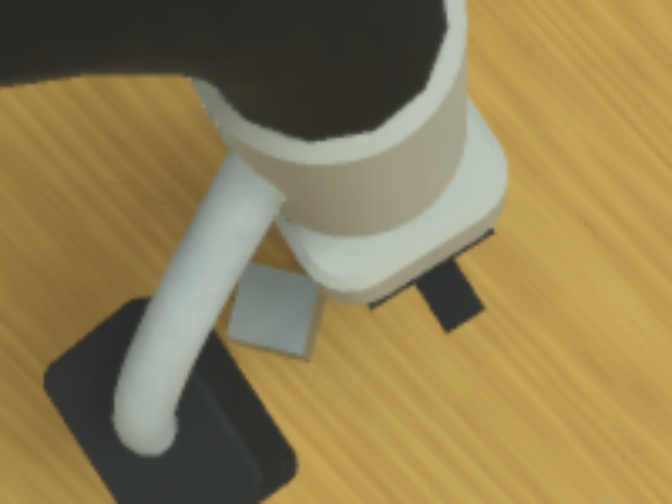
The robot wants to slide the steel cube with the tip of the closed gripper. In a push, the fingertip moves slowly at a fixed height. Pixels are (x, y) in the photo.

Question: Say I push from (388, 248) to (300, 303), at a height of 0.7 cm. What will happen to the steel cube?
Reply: It slides along with almost no turn.
